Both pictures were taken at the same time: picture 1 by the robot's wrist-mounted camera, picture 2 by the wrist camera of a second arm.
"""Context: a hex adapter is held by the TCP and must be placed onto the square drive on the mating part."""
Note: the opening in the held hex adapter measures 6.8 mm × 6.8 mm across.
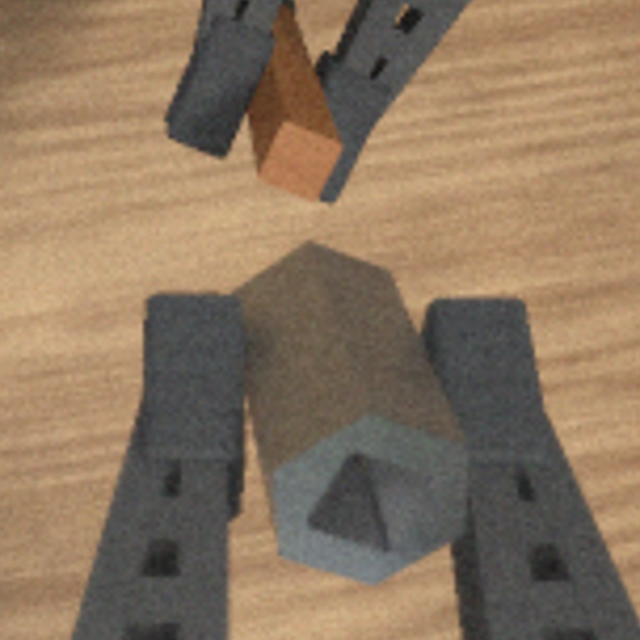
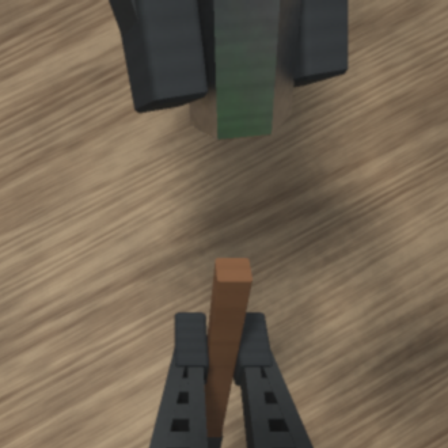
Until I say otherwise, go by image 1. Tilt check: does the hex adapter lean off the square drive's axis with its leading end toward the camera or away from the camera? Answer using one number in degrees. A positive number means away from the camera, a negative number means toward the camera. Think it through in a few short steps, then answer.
If it were straight, the hex adapter would be seen about 25° from end-on
It's seen about 32° from end-on
Its tail end leans 32 - 25 = 7° away from the camera, so its leading end points toward the camera
=> -7

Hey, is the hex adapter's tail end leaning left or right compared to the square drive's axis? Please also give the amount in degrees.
3° right

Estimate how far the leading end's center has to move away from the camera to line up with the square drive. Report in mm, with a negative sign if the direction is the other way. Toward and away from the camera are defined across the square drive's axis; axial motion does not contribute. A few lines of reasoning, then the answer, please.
Image 1: leading end at (312, 318), square drive at (300, 162)
Image 2: leading end at (240, 121), square drive at (233, 269)
Let g be the gap along the axis, d the offset away from image 1's camera, and s the offset to the right in image 1
s ≈ -2.1 mm
In image 1 it looks 12.4 mm out along the axis: 0.32 g + 0.95 d + 0.02 s = 12.4
In image 2 it looks 21.5 mm out along the axis: 0.76 g + 0.43 d - 0.49 s = 21.5
Solving: g = 24.1 mm, d = 5.0 mm
=> -5.0

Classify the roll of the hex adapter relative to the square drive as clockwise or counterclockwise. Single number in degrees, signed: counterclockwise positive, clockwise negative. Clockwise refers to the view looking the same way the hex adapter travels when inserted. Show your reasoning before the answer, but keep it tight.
Across its leading end, its midline runs from (236, 290) to (385, 344)
Matched to the square drive, that would run from (236, 291) to (386, 343)
So it's rolled about 1° clockwise
=> -1
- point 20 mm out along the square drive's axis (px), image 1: (320, 238)
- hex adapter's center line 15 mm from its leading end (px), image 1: (346, 424)
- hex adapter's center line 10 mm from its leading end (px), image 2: (240, 41)
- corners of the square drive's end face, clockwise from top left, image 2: (215, 258), (248, 258), (252, 281), (217, 281)
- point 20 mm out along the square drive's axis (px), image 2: (248, 166)
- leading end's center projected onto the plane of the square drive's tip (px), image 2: (224, 251)
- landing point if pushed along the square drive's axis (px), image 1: (289, 213)

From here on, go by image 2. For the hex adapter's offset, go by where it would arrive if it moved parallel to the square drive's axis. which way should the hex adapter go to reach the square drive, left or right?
right

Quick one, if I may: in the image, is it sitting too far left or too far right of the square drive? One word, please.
left
